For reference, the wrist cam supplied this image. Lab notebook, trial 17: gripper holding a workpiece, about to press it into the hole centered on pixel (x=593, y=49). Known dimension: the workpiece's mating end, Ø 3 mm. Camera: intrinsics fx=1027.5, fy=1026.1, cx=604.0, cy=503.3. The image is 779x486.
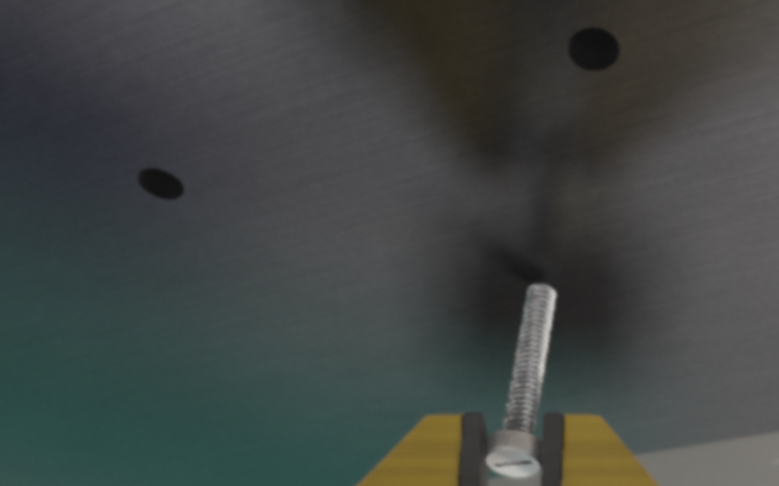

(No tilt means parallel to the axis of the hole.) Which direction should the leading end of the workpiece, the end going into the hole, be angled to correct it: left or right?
left
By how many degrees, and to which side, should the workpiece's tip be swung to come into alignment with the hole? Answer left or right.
4 degrees, left
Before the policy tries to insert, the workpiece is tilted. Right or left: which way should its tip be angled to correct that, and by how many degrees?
Left, 4 degrees
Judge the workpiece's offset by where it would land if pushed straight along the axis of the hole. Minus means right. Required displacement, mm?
-3.2 mm
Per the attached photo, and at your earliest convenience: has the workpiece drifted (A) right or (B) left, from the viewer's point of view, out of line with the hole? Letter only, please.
B
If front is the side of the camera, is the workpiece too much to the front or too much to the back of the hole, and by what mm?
Too much to the back, 29.2 mm.
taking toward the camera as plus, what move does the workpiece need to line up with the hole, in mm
+29.2 mm
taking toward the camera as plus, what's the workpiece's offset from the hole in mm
-29.2 mm
